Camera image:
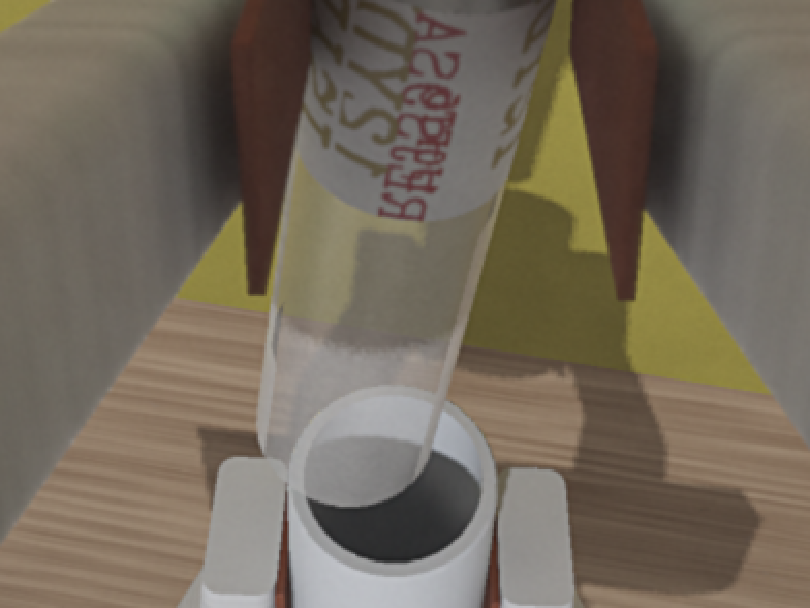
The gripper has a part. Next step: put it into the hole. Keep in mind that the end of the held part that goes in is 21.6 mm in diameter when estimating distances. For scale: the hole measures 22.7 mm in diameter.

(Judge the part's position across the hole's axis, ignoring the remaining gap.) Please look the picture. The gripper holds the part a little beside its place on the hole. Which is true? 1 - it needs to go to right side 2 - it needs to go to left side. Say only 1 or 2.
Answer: 1
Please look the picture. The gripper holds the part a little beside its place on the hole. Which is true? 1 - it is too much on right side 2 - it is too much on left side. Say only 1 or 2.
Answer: 2
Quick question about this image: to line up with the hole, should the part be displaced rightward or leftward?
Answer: It should be displaced rightward.
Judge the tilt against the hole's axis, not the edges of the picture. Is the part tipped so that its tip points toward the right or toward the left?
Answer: Its tip points toward the left.
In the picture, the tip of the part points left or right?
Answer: left
